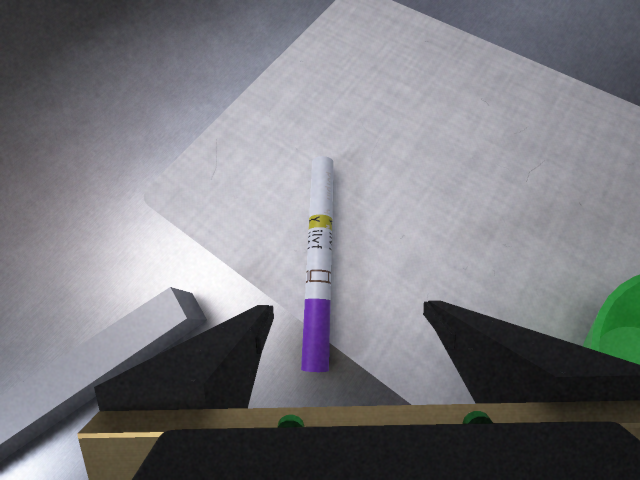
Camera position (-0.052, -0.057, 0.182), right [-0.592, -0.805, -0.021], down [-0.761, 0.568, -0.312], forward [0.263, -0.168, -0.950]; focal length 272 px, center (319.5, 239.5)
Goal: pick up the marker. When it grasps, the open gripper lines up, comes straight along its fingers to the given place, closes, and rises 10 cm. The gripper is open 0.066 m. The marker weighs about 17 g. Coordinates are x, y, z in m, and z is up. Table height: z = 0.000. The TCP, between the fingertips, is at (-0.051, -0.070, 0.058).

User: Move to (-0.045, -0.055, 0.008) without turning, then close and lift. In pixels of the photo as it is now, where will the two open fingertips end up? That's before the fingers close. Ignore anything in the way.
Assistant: (262, 322) and (370, 320)

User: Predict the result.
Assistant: It's held firmly, and lifts cleanly.

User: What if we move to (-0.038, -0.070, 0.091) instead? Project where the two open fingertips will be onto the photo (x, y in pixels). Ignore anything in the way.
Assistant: (234, 272) and (428, 267)

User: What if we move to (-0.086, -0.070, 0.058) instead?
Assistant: (320, 382) and (482, 379)

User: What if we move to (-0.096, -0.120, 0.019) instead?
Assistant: (403, 327) and (521, 324)

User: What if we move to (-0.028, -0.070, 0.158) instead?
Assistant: (6, 91) and (579, 71)
